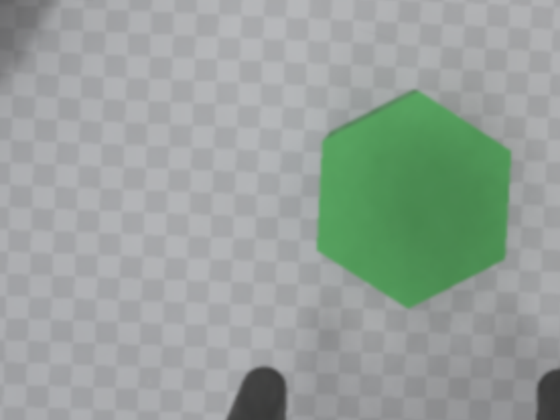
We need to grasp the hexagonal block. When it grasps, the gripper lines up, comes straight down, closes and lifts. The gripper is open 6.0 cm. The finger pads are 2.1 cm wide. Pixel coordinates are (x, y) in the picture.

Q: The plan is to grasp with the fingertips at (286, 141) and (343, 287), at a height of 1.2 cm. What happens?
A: It slips out as the fingers close.
